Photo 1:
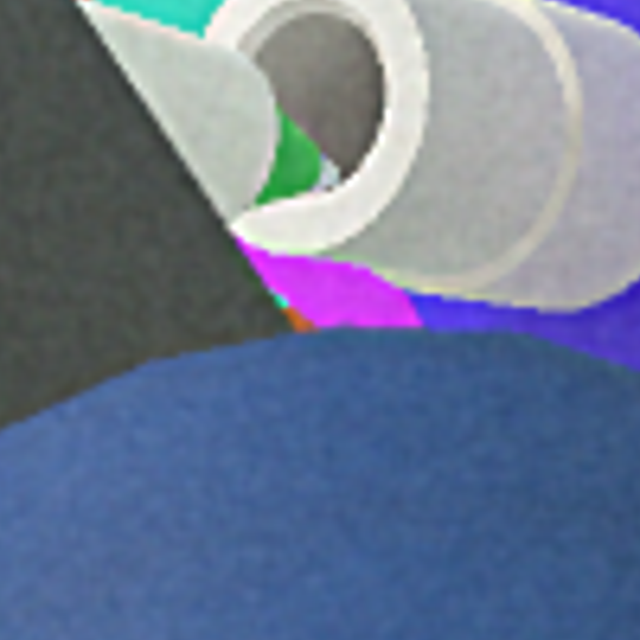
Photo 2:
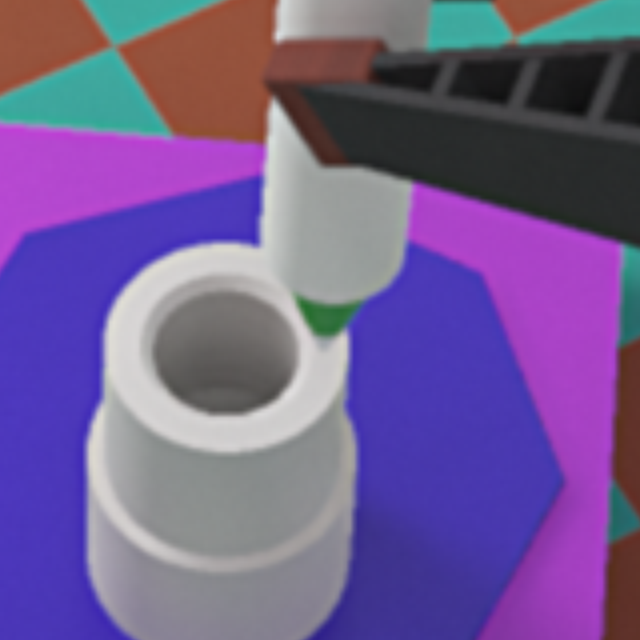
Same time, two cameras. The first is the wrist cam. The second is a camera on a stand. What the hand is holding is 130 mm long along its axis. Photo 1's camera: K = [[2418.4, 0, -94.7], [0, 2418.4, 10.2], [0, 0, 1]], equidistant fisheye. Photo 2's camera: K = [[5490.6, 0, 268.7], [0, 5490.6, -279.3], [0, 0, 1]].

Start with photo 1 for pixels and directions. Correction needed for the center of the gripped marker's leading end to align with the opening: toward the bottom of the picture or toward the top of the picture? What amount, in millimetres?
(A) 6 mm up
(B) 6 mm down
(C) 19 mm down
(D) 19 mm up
A
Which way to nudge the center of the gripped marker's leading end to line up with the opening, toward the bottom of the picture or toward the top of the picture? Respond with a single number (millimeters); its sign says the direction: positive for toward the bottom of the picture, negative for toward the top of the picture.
-6
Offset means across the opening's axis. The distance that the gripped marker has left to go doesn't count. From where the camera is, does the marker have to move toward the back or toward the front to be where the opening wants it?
back
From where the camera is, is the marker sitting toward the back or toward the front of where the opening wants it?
front
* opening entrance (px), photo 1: (301, 101)
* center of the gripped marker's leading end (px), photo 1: (331, 176)
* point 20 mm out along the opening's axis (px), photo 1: (169, 71)
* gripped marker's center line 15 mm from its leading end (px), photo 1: (236, 150)
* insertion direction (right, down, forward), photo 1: [0.72, 0.17, 0.67]
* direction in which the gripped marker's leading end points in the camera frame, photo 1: [0.69, 0.21, 0.69]
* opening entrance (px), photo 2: (226, 346)
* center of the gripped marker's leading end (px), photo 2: (323, 345)
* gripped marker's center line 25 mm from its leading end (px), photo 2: (334, 223)
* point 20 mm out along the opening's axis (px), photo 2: (230, 257)
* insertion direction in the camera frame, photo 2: [-0.03, 0.62, 0.78]
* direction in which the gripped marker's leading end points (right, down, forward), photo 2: [-0.05, 0.66, 0.75]
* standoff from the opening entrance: 6 mm
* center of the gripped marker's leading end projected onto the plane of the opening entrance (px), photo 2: (321, 373)
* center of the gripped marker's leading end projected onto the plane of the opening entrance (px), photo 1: (371, 184)
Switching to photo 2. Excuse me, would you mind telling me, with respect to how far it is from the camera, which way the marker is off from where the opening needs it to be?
Too near the camera
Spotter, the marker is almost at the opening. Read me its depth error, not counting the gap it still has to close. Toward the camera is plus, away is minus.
+3 mm
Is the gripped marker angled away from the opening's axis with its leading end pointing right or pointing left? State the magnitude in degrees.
1 deg left
